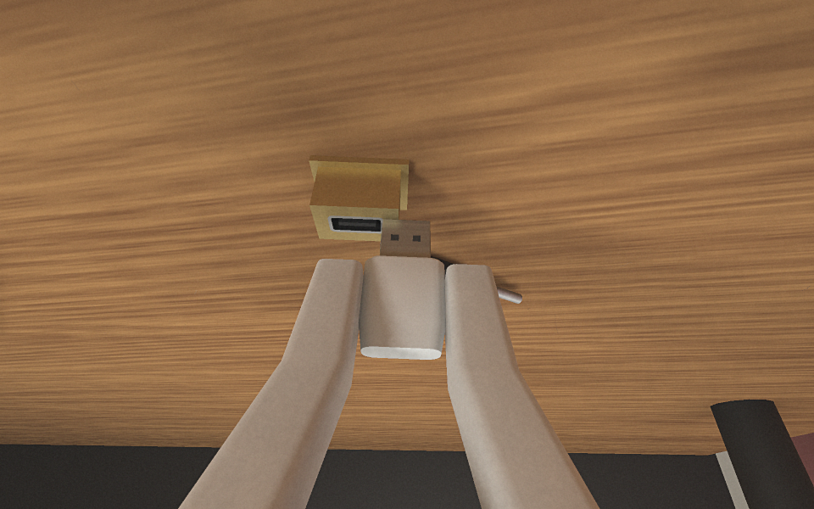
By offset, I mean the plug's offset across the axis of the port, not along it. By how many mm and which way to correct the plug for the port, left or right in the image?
12.6 mm left
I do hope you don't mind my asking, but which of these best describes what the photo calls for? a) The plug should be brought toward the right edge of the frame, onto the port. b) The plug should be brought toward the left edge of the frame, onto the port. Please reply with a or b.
b
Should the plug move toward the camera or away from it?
away
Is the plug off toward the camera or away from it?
toward
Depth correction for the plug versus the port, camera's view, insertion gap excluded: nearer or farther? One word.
farther
